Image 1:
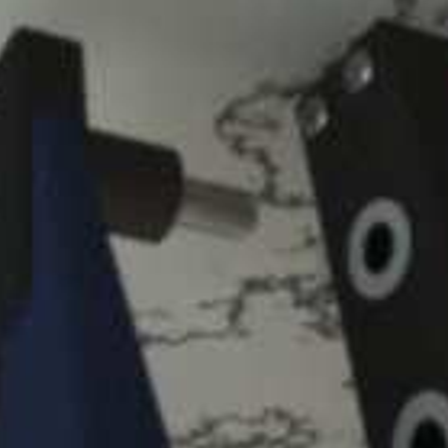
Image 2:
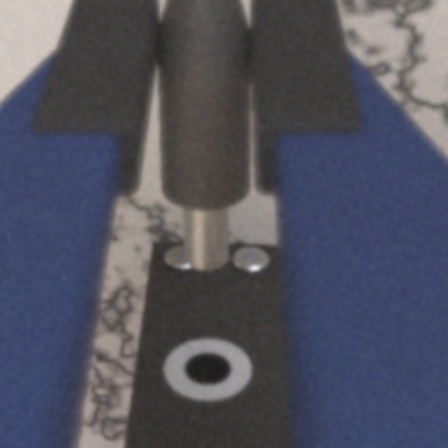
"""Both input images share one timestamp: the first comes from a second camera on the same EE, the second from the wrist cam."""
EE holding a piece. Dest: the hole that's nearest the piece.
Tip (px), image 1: (249, 216)
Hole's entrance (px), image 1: (378, 247)
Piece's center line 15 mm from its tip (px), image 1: (128, 187)
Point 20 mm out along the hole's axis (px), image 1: (226, 208)
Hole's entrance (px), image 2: (207, 368)
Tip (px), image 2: (206, 261)
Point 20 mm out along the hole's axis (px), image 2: (209, 240)
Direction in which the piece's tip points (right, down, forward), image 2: [0.00, 0.92, 0.40]
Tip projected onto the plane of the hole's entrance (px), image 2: (205, 368)
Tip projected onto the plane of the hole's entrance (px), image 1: (376, 249)

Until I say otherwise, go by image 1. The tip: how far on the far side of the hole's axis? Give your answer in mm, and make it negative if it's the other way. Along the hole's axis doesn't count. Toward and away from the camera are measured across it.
0.3

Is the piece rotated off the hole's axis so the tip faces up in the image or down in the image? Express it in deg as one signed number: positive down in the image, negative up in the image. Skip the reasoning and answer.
-1

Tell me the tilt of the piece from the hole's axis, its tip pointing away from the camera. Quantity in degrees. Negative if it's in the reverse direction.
-1

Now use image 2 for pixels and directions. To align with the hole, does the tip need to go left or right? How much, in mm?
Right, 0.3 mm

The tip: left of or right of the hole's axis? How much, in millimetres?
Left, 0.3 mm
